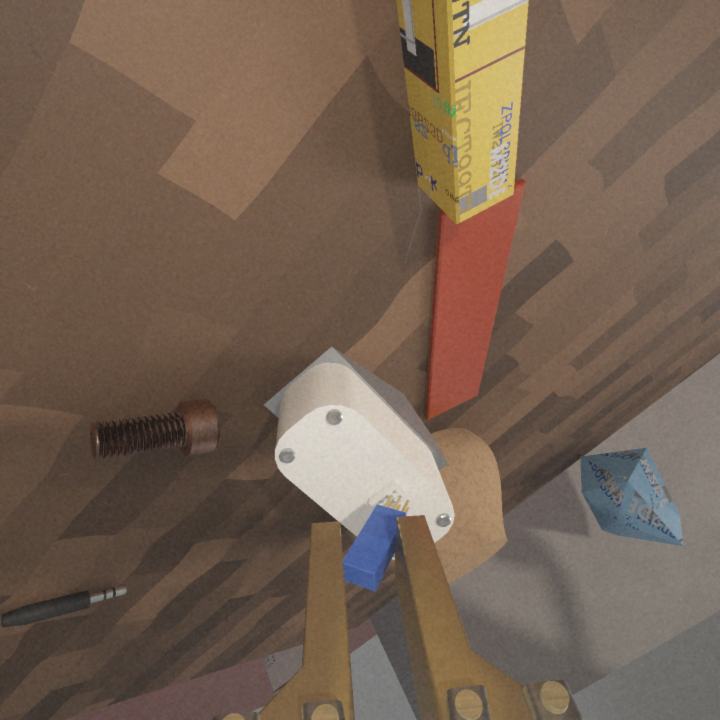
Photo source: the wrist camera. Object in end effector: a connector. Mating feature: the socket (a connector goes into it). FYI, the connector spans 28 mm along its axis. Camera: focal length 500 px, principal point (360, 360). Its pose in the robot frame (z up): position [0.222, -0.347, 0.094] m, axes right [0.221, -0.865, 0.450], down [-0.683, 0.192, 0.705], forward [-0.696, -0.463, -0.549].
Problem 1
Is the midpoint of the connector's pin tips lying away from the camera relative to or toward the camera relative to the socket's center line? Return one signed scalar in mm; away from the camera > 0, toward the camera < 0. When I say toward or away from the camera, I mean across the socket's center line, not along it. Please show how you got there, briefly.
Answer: Tip at (399, 502), socket at (390, 500)
Gap along the axis ≈ 3.4 mm
Pushed straight in, it lands at (397, 494)
Its miss has a component of 3.7 px toward the camera
Scale that way ≈ 2.76 px/mm
Offset = 3.7 / 2.76 = 1.3 mm
Answer: -1.3

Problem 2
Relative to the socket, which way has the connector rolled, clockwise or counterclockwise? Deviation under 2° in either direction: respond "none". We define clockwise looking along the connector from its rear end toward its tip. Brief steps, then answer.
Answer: Across its tip, its midline runs from (390, 499) to (409, 504)
Matched to the socket, that would run from (392, 505) to (407, 498)
So it's rolled about 40° clockwise
Answer: Clockwise

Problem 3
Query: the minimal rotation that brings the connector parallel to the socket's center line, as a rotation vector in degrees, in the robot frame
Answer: [26, 3, -14]

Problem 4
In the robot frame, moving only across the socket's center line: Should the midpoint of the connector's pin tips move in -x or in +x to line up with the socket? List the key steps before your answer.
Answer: Move right ≈ -2.5 mm, along [0.38, -0.88, 0.27]
Move away from the camera ≈ 1.3 mm, along [-0.84, -0.20, 0.51]
x: -2.5 × 0.38 + 1.3 × -0.84 = -2.0 mm
Answer: -x

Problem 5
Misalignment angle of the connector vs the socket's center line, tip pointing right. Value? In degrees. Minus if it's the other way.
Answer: +29

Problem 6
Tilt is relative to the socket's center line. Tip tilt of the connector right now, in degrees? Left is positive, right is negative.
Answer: -29°

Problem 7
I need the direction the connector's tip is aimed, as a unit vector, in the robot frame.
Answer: [-0.21, -0.81, -0.54]

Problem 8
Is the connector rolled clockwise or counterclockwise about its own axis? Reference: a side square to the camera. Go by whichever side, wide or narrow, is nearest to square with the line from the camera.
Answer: Counterclockwise

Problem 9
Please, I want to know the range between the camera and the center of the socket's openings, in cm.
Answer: 15.2 cm

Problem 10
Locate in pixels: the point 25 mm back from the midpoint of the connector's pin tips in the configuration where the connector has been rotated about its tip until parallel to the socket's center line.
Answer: (416, 570)
